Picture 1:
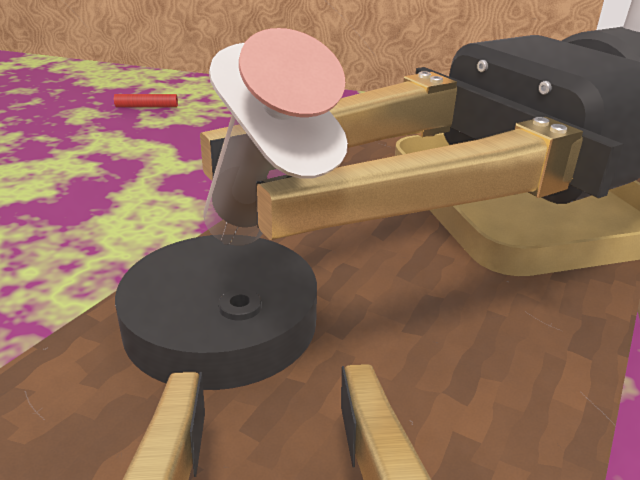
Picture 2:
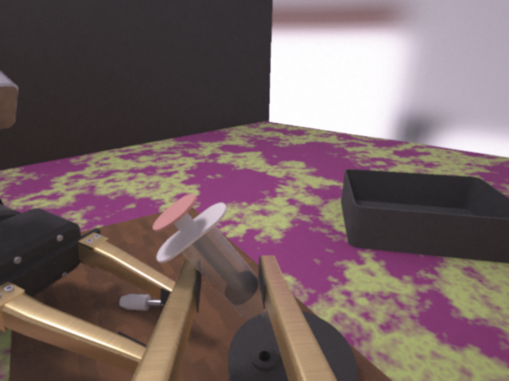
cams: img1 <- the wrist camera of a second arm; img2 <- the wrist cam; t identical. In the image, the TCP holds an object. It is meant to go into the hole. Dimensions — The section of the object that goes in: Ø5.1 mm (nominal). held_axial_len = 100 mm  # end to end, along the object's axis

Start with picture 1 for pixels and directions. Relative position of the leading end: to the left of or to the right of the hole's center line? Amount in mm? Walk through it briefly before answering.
Leading end at [226, 240], hole at [239, 300]
Gap along the axis ≈ 28.6 mm
Pushed straight in, it lands at [230, 297]
Its miss has a component of 9.7 px to the left
Scale that way ≈ 2.38 px/mm
Offset = 9.7 / 2.38 = 4.1 mm
Answer: 4.1 mm left

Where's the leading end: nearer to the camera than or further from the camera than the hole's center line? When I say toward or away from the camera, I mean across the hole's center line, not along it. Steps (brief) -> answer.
Picture 1: leading end at [226, 240], hole at [239, 300]
Picture 2: leading end at [271, 320], hole at [264, 356]
Let g be the gap along the axis, d the offset away from picture 1's camera, and s the offset to the right in picture 1
s ≈ -4.1 mm
In picture 1 it looks 24.4 mm out along the axis: 0.8 g + 0.6 d + 0.01 s = 24.4
In picture 2 it looks 3.6 mm across the axis (right is positive): 0.97 d - 0.24 s = 3.6
Solving: g = 28.5 mm, d = 2.7 mm
Answer: Further

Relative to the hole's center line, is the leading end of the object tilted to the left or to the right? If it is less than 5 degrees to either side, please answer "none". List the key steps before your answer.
Leading end at [226, 240]
50 mm back along its center line: [253, 172]
If it were straight, that would be at [218, 121]
The difference has a component of 30.4 px to the right
At about 2.93 px/mm, that's 30.4 / 2.93 = 10.4 mm
Its back end leans asin(10.4 / 50) = 12° that way, so its leading end points to the left
Answer: Left

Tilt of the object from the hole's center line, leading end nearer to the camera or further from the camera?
Further
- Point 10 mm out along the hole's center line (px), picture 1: [238, 281]
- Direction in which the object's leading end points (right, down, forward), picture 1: [-0.31, 0.45, 0.84]
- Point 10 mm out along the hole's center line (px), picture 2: [265, 345]
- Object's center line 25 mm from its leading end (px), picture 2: [250, 296]
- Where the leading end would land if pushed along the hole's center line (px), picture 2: [270, 352]
